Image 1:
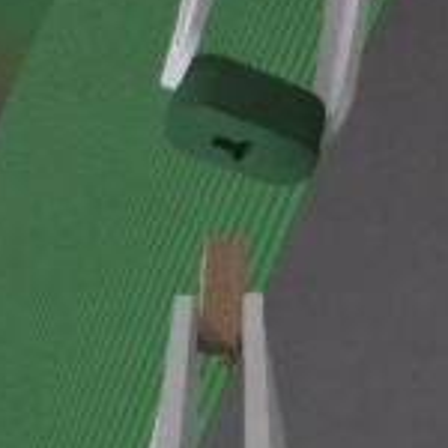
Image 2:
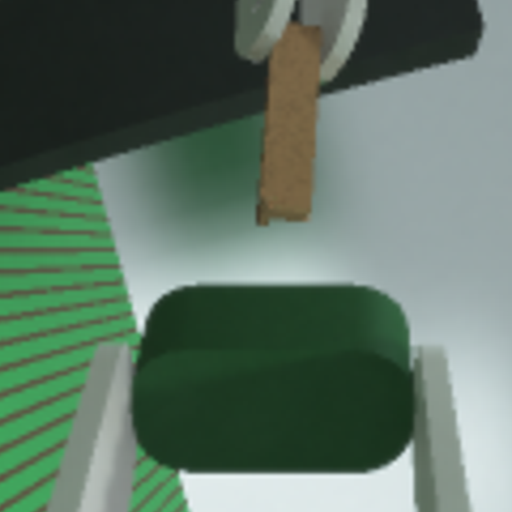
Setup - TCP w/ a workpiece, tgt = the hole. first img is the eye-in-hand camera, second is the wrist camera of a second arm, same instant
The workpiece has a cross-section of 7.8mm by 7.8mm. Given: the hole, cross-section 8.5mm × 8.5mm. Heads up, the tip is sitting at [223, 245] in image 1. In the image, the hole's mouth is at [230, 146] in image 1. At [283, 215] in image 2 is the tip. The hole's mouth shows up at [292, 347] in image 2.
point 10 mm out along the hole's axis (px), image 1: [222, 181]
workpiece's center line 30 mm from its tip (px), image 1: [220, 327]
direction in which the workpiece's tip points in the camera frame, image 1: [-0.02, -0.62, 0.78]
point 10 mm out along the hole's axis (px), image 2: [294, 309]
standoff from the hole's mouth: 28.8 mm
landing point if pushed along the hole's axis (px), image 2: [277, 315]
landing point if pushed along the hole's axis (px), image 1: [247, 137]

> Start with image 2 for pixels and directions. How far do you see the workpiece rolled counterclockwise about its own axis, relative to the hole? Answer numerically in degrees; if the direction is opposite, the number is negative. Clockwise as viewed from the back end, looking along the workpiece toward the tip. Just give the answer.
9

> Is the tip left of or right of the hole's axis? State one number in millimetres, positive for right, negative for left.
-2.2

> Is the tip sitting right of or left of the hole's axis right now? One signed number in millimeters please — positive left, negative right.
2.2

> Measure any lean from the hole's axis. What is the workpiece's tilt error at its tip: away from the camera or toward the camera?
The tip is off by 30° away from the camera.

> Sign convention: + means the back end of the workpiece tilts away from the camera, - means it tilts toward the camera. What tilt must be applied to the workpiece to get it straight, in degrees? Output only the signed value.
+30

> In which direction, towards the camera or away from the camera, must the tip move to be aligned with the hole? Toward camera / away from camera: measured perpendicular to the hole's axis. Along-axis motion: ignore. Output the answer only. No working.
away

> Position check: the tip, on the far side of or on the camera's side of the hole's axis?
camera's side

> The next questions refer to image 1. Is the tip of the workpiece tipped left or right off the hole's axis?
left

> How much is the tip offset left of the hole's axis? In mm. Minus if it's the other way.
-3.1

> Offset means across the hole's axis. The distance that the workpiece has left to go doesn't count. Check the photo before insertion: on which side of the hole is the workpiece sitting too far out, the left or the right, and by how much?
The right, 3.1 mm
